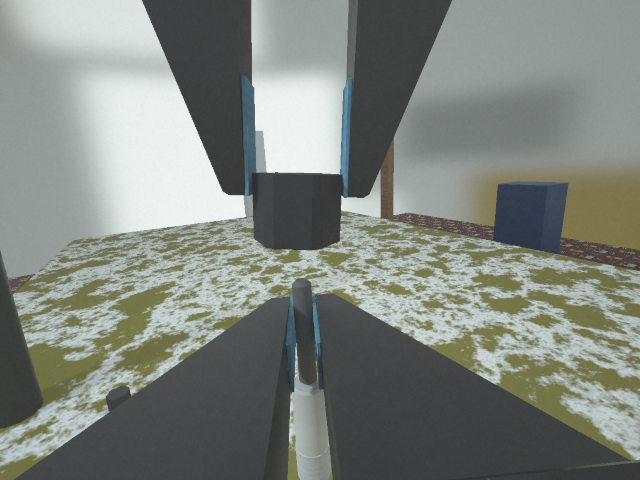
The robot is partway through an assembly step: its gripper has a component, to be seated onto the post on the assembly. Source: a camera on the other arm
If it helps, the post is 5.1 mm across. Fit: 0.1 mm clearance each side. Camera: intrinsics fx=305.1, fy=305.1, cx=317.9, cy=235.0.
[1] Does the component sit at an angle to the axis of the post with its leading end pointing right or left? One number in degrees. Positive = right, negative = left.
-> -4

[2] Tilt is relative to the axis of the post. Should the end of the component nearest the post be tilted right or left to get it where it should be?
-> right

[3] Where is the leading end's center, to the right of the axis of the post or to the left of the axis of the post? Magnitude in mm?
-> Left, 0.3 mm

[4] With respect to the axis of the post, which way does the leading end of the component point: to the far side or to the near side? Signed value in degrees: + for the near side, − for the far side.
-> 0

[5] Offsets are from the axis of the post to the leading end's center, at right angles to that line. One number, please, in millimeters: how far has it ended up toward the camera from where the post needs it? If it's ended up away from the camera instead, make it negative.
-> -3.7 mm

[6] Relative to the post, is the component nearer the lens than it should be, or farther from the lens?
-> Farther

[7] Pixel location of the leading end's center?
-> [297, 239]

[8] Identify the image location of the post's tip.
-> [301, 280]

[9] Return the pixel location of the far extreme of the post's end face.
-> [301, 277]

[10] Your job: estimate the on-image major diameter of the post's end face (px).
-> 12 px

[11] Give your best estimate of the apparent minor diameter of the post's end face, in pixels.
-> 4 px

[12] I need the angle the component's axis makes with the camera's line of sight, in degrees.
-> 76 deg

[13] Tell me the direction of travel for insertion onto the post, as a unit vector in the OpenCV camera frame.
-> [0.05, 0.97, 0.22]

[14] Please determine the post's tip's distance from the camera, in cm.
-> 8.1 cm

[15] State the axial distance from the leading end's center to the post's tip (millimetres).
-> 10.0 mm

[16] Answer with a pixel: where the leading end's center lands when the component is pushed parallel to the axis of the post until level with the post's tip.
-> [299, 275]
